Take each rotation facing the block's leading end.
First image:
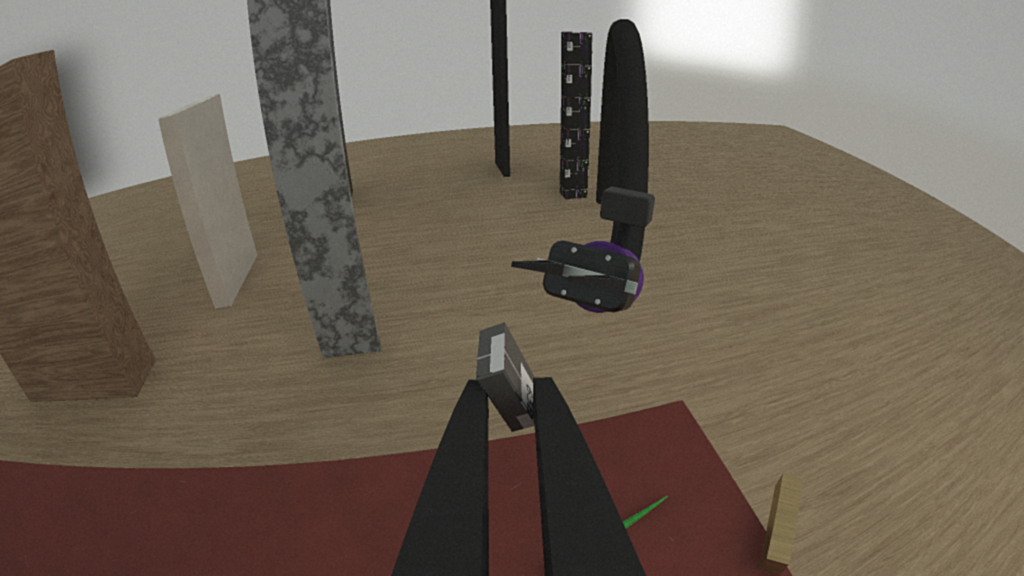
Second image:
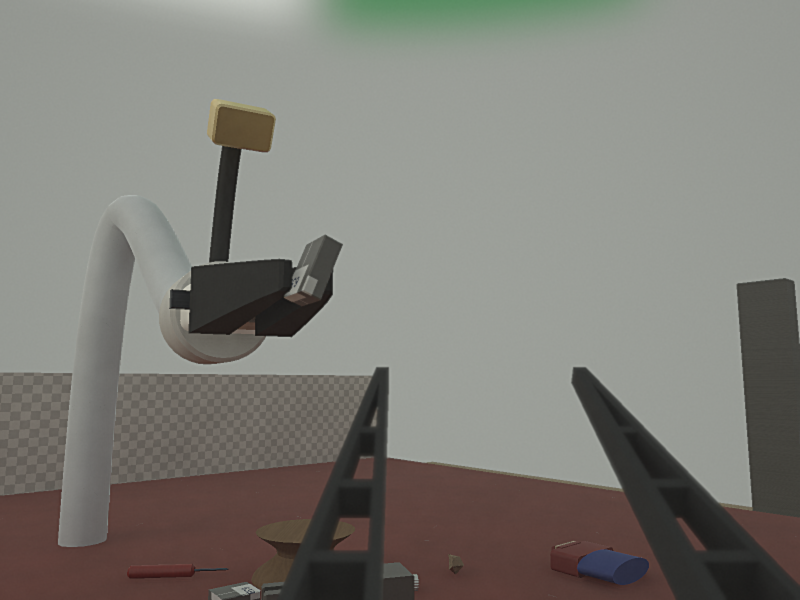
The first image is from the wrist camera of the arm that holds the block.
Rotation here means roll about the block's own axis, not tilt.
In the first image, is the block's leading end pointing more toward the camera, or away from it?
Away
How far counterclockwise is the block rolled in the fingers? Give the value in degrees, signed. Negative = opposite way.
-21.9
